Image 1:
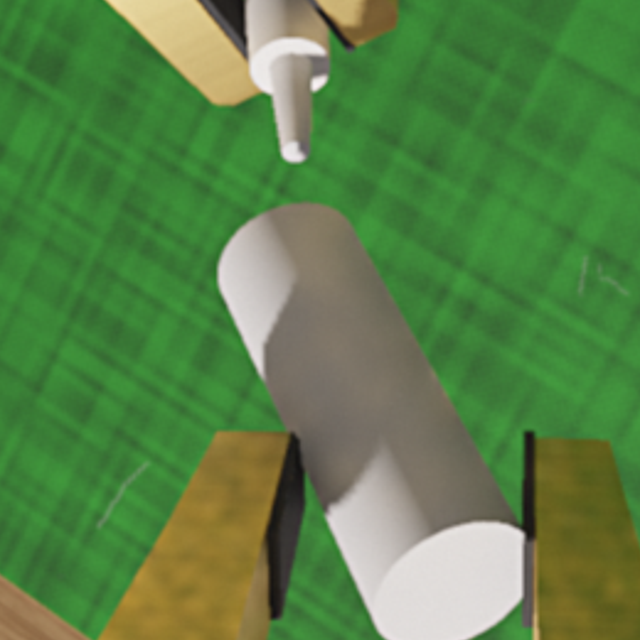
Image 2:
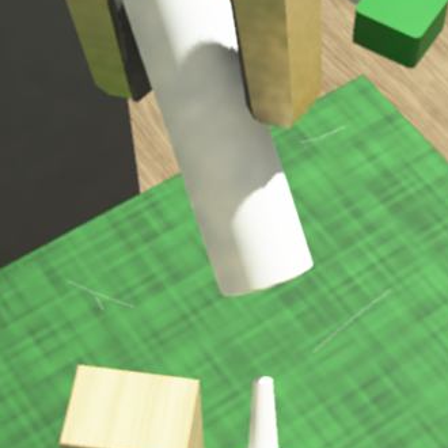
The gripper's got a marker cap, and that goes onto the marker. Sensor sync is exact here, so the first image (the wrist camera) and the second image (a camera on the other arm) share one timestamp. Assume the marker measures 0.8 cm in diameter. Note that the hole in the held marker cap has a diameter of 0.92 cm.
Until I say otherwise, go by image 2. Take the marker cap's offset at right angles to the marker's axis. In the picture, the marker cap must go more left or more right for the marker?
More left
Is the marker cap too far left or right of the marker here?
right
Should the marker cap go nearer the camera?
No
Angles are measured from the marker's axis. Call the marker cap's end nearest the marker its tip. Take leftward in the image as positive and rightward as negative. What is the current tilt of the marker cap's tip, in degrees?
-17.7°
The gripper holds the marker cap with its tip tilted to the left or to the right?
The tip is tilted to the right.
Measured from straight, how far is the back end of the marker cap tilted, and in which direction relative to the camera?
1.7°, away from the camera
